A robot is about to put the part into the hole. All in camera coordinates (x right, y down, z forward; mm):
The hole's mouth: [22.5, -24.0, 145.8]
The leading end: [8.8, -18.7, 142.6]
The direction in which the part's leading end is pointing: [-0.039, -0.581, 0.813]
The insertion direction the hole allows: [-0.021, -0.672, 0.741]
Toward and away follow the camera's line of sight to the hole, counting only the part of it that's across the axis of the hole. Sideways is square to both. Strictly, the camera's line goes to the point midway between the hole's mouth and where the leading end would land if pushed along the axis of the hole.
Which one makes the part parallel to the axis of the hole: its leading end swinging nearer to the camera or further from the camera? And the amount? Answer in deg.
nearer, 6°
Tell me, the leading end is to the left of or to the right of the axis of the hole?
left
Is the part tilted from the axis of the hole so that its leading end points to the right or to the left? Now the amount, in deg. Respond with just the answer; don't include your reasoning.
left, 2°
